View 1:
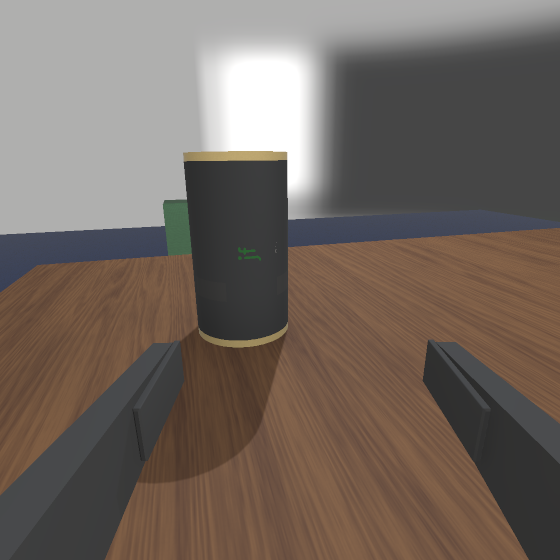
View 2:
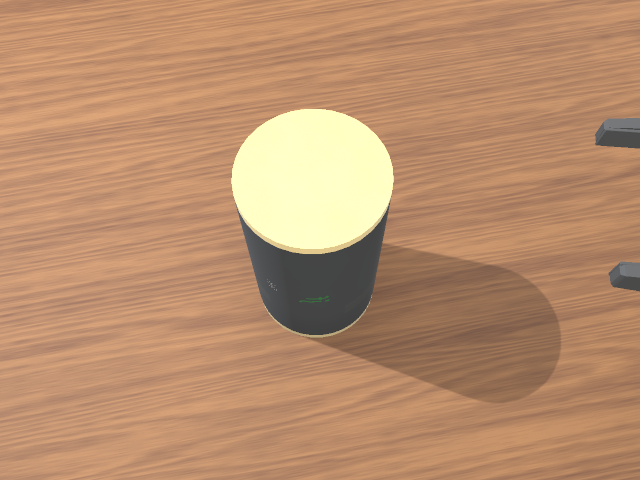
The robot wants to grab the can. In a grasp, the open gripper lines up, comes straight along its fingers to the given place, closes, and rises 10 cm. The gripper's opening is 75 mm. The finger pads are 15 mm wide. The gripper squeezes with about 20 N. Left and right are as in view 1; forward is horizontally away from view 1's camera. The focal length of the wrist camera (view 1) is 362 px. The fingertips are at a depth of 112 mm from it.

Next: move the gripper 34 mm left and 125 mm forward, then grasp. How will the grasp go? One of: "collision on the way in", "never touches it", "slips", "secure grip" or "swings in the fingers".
slips
